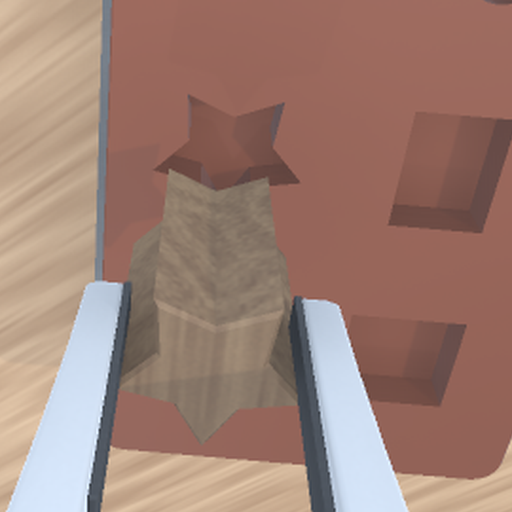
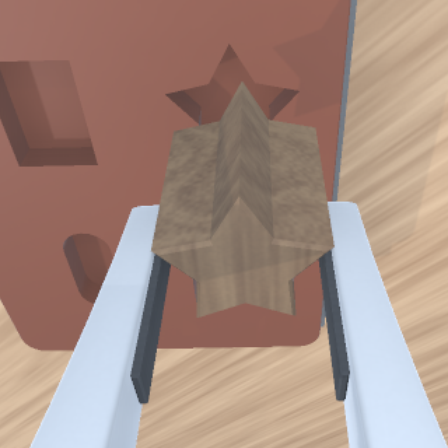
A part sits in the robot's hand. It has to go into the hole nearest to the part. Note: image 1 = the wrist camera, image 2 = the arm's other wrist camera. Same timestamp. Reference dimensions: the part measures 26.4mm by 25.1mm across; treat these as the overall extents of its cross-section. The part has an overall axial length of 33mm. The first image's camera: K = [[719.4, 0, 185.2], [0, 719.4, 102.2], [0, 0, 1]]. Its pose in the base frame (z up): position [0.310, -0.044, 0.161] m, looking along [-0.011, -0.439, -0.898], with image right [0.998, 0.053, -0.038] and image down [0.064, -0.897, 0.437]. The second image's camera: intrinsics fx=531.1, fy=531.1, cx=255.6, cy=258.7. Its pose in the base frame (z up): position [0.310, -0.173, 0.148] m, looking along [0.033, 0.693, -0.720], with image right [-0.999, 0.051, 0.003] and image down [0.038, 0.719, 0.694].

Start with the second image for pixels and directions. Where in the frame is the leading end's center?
(245, 147)
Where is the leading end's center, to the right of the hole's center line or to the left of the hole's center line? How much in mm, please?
Right, 2.7 mm
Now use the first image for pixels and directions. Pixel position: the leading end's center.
(212, 227)
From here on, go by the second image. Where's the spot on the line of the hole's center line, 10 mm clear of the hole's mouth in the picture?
(232, 136)
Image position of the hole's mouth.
(233, 112)
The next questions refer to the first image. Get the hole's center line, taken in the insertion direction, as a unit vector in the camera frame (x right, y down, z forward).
[0.04, -0.44, 0.90]
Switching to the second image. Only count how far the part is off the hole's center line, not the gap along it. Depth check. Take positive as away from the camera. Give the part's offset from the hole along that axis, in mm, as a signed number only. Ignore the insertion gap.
-3.4
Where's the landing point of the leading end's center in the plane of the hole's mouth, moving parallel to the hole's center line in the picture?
(246, 99)
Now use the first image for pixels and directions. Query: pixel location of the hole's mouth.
(229, 155)
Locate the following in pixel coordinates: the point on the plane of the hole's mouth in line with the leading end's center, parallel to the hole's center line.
(212, 168)
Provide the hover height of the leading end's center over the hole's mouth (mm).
19.4 mm
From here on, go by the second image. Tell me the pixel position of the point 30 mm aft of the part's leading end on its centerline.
(243, 257)
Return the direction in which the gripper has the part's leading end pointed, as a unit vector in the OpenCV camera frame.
[-0.01, -0.71, 0.71]
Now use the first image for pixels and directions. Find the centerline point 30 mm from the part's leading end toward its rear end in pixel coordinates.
(210, 356)
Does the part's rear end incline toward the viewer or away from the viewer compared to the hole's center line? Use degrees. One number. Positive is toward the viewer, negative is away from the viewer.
1
